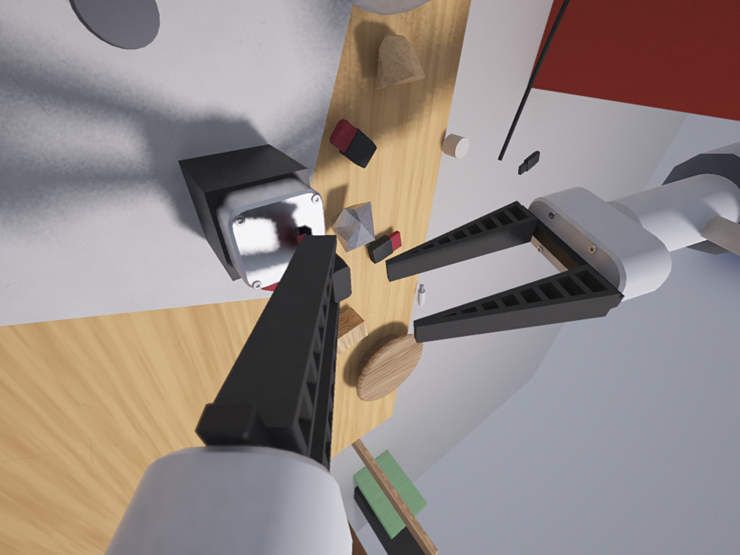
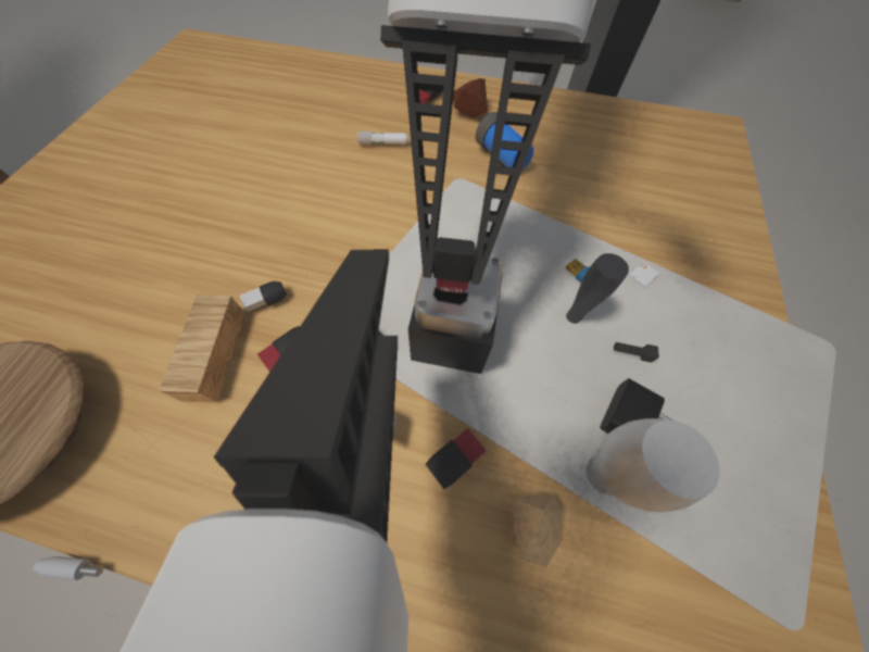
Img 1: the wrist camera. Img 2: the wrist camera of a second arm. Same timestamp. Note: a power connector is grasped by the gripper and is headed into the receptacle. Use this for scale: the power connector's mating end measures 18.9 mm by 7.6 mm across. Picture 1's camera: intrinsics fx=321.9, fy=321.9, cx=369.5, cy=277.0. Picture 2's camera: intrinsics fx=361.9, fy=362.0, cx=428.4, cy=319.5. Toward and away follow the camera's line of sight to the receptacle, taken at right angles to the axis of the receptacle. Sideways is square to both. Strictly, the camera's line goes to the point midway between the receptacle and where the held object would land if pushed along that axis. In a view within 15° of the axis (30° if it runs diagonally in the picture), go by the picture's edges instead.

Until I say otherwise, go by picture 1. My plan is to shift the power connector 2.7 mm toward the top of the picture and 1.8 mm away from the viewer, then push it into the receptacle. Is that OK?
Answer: No. Turn the power connector 2° clockwise, as seen from its back end. Then make that move, and guide it straight in.
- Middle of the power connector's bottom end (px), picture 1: (305, 248)
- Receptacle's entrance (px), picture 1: (305, 241)
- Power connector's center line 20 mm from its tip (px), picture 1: (324, 267)
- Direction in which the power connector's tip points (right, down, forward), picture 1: [-0.60, -0.53, 0.60]
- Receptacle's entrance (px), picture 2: (450, 296)
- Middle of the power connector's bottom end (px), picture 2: (451, 286)
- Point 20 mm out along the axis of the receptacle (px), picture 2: (452, 277)
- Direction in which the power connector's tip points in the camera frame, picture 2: [0.02, 0.47, 0.88]
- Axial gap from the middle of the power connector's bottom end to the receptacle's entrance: 6.2 mm
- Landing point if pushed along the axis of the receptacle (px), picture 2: (451, 292)
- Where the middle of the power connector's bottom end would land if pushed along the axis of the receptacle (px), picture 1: (300, 243)
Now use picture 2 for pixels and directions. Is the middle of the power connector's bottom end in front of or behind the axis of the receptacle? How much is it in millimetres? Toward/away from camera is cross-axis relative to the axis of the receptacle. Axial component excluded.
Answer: 3.2 mm behind
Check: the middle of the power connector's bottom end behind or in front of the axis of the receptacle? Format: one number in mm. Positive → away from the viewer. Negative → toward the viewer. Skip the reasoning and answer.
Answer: 3.2
